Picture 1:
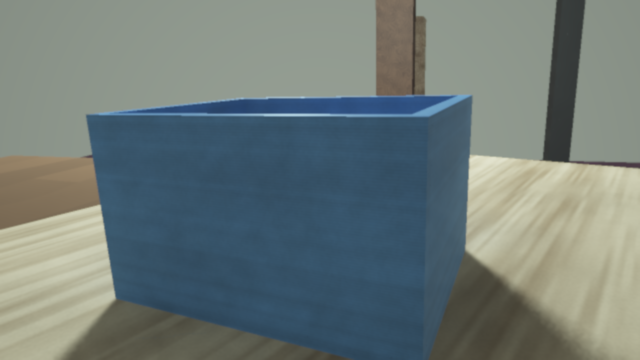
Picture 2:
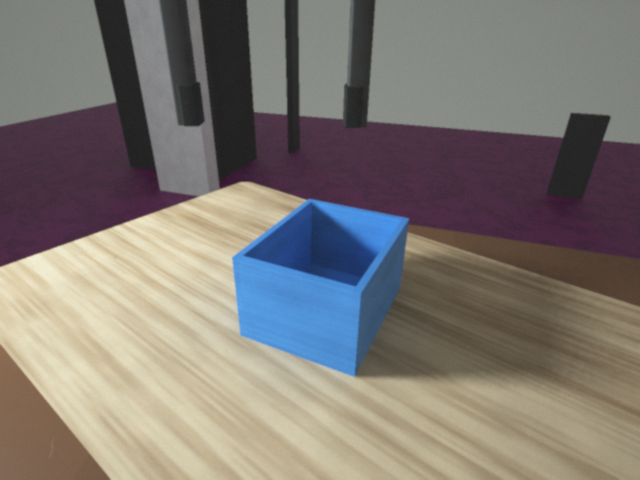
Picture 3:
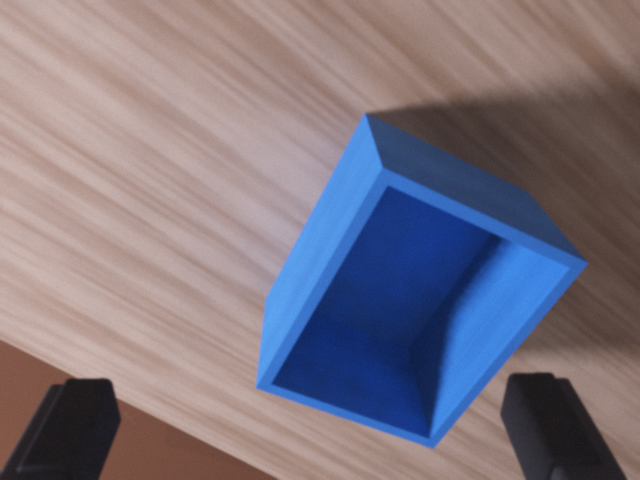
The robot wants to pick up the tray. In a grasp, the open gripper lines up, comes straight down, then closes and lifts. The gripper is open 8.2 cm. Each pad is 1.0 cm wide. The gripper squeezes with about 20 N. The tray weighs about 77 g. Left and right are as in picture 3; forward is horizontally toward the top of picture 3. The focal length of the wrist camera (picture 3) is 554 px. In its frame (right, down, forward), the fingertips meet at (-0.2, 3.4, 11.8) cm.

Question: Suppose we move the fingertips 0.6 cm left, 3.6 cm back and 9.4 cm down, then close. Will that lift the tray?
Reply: Yes

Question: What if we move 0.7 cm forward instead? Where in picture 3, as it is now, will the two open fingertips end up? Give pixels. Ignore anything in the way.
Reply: (111, 373) and (508, 368)

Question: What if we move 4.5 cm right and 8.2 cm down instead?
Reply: (320, 222) and (558, 220)
